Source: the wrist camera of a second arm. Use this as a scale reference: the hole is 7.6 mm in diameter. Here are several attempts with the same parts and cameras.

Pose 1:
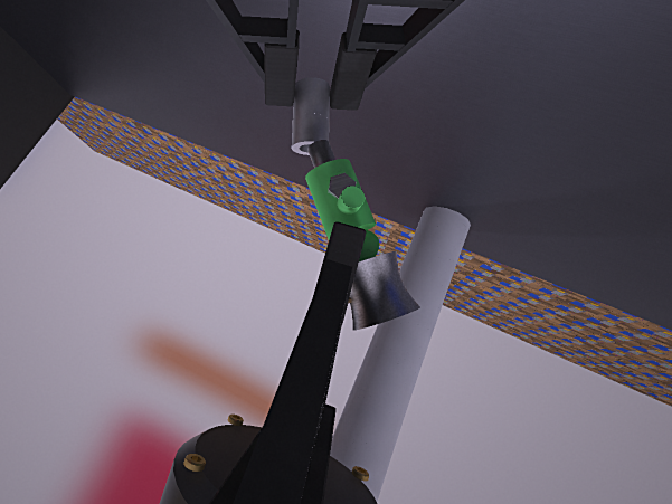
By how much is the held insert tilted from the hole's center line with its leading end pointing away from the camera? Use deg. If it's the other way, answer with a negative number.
+2
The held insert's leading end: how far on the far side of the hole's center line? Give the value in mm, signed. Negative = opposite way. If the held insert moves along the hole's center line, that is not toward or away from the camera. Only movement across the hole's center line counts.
-7.3
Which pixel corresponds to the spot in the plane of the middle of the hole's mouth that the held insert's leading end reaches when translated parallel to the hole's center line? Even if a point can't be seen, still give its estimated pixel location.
[317, 140]

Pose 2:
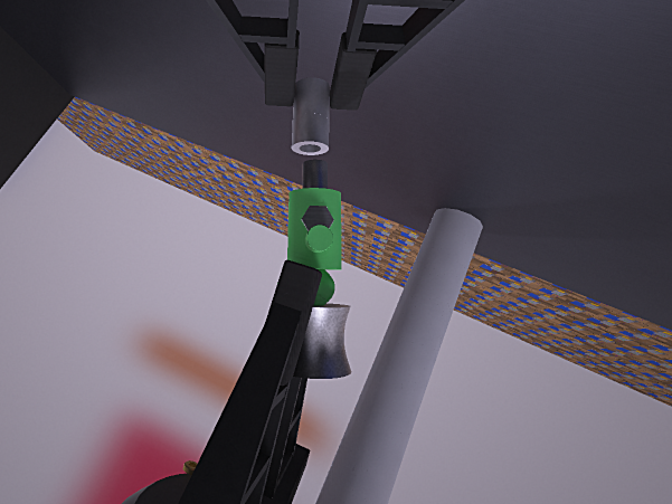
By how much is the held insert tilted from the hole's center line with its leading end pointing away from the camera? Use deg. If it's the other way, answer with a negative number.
-3
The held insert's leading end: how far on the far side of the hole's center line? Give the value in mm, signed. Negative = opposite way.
-17.1
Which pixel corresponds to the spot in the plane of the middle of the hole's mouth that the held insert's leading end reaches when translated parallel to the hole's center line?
[316, 127]
